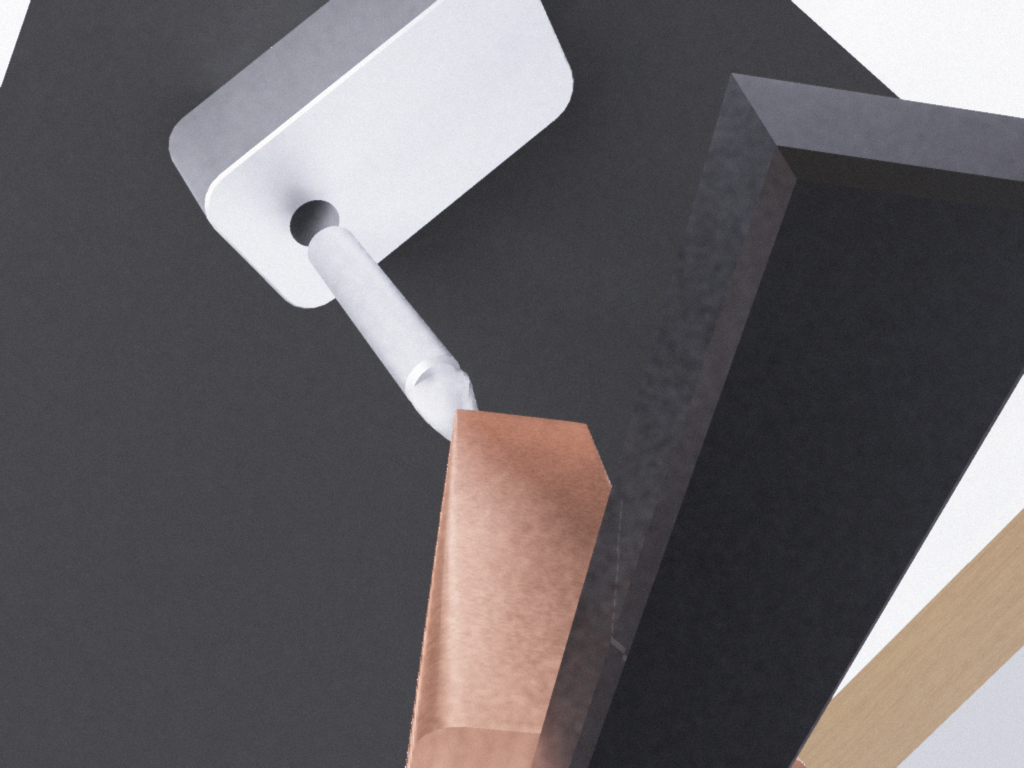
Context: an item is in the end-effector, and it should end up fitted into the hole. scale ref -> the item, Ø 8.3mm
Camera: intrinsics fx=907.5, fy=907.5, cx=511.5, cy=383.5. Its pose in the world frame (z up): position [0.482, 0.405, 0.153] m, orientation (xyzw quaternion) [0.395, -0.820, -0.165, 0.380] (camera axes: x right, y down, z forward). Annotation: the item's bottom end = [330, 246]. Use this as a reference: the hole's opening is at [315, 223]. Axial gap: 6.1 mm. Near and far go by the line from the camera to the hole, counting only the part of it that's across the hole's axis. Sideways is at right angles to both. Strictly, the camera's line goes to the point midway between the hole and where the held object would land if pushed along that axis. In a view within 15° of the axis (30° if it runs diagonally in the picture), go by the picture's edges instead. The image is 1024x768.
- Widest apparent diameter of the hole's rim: 52 px
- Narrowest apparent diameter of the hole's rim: 45 px
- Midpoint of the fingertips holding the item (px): [512, 462]
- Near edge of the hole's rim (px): [301, 205]
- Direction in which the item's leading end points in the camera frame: [-0.49, -0.57, 0.66]
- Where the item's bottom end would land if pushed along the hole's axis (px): [316, 229]

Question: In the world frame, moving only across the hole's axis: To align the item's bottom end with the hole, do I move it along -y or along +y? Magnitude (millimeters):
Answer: 0 mm

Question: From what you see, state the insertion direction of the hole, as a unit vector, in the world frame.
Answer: [0.00, 0.00, -1.00]

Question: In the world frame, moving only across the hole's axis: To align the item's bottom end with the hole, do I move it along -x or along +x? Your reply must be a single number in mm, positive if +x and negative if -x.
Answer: +1

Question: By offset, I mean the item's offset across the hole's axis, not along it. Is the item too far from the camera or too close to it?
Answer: Too far from the camera, by 1 mm.

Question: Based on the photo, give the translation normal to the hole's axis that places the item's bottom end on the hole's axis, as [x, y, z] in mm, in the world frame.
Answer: [1.1, -0.4, 0.0]

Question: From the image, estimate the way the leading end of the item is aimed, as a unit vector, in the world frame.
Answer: [0.00, 0.00, -1.00]
